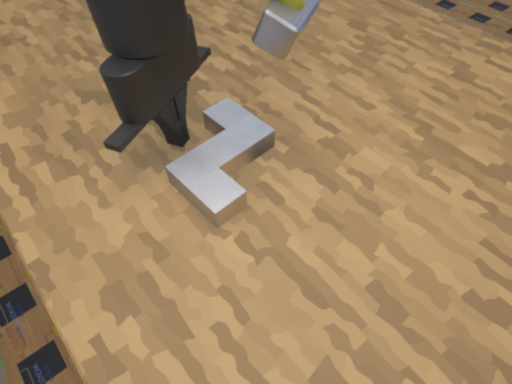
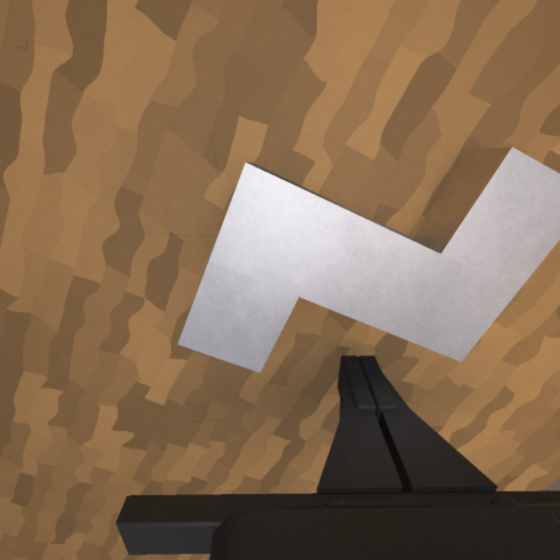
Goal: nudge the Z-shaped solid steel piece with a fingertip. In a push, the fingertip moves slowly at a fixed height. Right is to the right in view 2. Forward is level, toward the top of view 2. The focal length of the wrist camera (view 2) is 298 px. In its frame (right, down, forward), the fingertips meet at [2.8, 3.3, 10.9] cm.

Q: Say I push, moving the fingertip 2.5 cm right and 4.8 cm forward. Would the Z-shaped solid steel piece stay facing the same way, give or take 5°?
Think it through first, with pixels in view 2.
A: The push goes from [355, 371] to [449, 243].
In view 2, it goes mostly up.
The center of mass is at [359, 265]. Projected to the push's height, it's at [362, 268].
The push's line passes right of the center of mass.
Pushing up, right of the center of mass, turns it counterclockwise.
Answer: No
